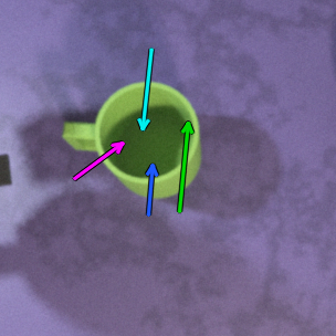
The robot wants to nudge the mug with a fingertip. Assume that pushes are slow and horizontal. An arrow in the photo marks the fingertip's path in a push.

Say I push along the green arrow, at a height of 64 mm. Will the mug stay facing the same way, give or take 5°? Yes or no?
No
